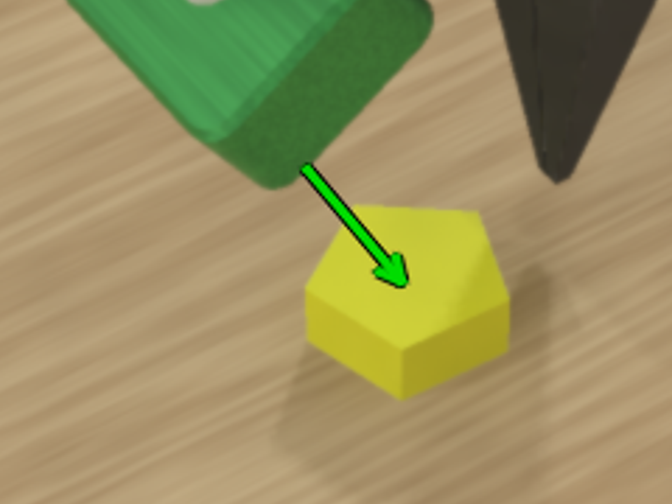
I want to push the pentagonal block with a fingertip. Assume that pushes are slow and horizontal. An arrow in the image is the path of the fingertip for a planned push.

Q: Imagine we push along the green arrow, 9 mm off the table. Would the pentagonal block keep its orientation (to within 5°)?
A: Yes
